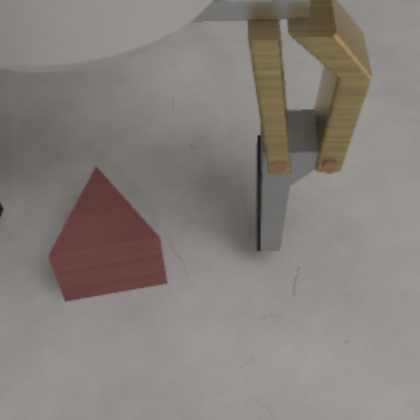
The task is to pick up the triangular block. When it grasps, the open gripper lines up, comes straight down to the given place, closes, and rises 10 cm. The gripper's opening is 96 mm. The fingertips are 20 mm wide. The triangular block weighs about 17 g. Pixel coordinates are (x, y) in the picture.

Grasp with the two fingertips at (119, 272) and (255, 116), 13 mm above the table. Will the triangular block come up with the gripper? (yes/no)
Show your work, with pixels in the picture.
Way in: a finger hits the triangular block at (107, 246).
Answer: no
